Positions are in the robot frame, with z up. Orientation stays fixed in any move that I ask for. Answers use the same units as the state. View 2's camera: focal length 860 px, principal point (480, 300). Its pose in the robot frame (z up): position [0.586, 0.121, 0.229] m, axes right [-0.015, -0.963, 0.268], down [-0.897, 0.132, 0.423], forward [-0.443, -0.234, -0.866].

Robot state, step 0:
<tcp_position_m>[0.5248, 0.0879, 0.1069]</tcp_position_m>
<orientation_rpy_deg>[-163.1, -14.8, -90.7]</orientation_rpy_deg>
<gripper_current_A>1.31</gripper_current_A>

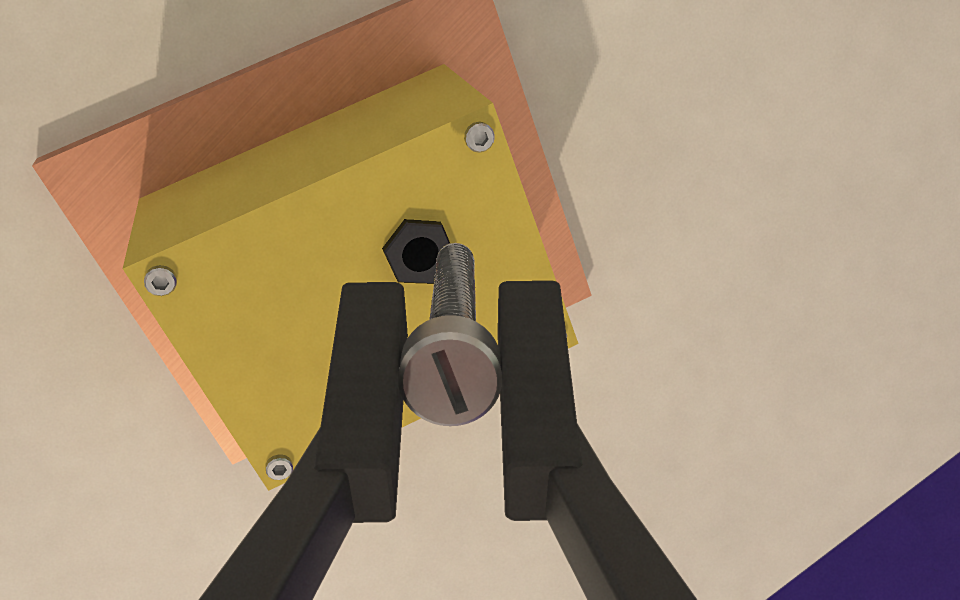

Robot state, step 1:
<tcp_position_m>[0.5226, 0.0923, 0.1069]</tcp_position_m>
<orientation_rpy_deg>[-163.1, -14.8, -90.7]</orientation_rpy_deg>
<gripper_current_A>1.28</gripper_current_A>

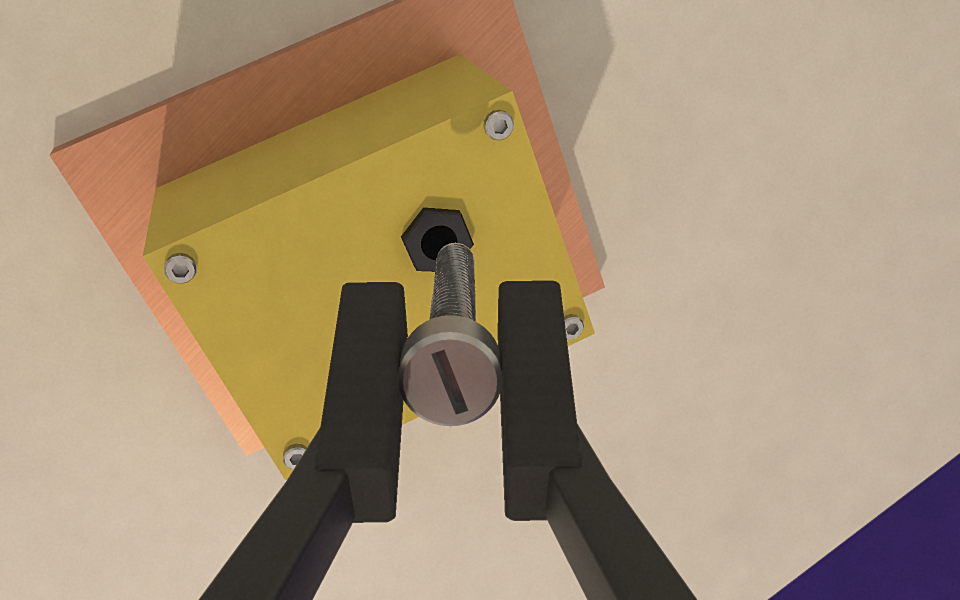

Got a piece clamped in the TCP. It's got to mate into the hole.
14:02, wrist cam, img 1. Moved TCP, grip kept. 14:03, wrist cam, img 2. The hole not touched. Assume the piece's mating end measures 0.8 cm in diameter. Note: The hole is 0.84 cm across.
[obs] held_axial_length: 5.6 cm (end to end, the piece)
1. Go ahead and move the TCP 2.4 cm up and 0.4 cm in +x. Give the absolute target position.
[0.5266, 0.0923, 0.1309]
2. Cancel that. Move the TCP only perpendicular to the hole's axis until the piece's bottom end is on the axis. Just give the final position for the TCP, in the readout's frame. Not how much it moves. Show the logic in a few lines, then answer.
Now at [0.5226, 0.0923, 0.1069]
Move by [-0.0030, -0.0005, 0.0000]
x: 0.5226 - 0.0030 = 0.5196
y: 0.0923 - 0.0005 = 0.0918
z: 0.1069 + 0.0000 = 0.1069
Final answer: [0.5196, 0.0918, 0.1069]
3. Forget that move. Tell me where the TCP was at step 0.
[0.5248, 0.0879, 0.1069]
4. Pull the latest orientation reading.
[-163.1, -14.8, -90.7]
